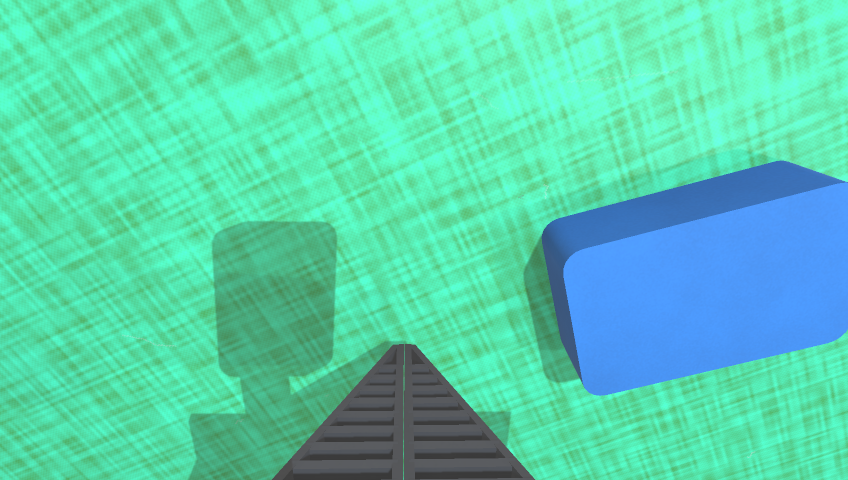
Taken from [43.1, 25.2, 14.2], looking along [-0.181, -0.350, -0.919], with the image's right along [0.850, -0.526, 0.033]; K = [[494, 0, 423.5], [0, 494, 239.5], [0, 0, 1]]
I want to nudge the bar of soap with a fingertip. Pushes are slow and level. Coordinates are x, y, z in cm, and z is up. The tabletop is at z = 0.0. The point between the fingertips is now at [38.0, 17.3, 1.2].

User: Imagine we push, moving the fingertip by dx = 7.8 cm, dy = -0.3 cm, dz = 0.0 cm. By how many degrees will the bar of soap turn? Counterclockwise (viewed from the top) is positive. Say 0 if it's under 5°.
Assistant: -24

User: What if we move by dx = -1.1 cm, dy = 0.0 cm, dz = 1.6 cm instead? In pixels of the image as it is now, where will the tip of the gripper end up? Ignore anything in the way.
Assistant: [370, 404]
